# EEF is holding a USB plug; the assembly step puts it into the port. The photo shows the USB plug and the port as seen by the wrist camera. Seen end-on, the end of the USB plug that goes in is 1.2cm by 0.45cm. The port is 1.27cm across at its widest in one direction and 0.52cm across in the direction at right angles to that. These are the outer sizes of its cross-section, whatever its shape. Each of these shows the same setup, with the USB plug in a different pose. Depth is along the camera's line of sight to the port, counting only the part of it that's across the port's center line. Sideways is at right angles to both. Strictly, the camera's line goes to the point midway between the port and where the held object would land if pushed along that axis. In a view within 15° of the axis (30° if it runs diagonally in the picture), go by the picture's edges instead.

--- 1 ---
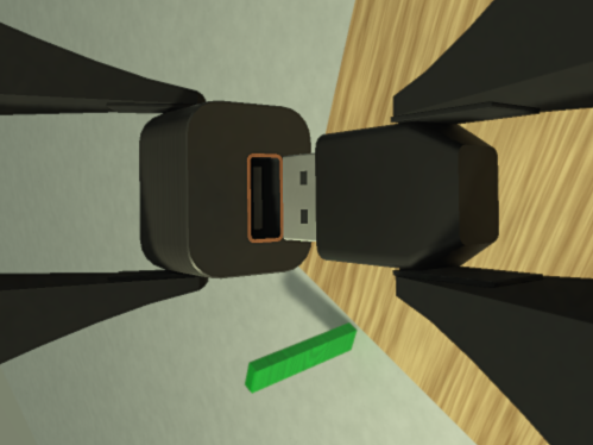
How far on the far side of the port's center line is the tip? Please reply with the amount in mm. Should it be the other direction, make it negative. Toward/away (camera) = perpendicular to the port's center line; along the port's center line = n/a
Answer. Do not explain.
0.0
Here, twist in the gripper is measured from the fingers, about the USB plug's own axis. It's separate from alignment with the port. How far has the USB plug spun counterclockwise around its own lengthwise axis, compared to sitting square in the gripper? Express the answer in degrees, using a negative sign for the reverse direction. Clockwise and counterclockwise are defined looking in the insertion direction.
0.0
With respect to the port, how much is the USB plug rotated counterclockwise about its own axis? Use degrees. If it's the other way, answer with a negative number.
0.0
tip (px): [295, 197]
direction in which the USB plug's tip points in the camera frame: [-0.66, 0.02, 0.75]

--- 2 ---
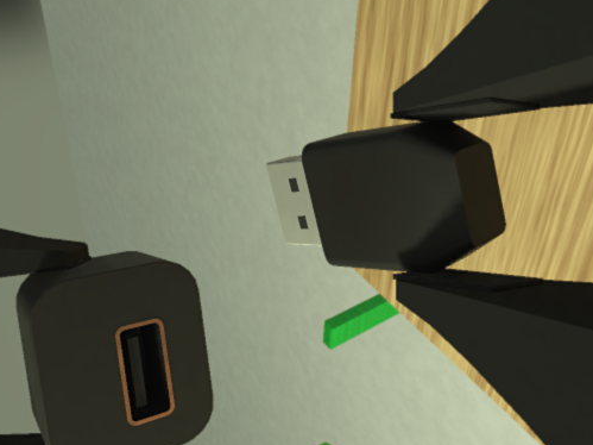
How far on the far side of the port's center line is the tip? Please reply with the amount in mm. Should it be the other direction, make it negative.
7.7
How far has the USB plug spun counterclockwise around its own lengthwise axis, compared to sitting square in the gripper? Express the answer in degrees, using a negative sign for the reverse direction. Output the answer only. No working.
15.0
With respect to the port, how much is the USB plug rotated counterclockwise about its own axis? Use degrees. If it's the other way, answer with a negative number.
7.7
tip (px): [287, 200]
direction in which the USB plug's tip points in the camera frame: [-0.70, 0.03, 0.71]
